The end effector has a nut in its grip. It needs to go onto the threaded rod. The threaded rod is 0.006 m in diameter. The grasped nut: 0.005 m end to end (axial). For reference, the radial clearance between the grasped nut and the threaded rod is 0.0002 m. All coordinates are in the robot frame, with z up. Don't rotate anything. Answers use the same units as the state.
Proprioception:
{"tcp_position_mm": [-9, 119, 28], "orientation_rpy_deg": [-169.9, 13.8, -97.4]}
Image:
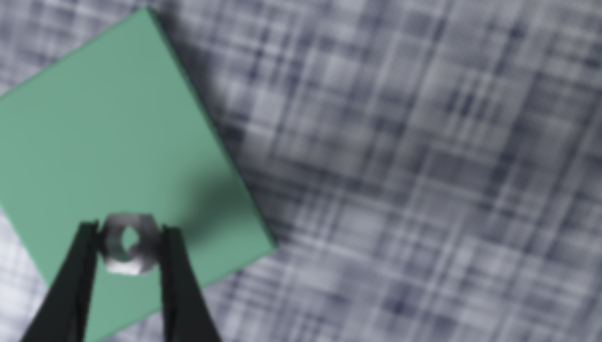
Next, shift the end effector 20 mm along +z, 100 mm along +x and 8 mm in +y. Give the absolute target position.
[91, 127, 48]
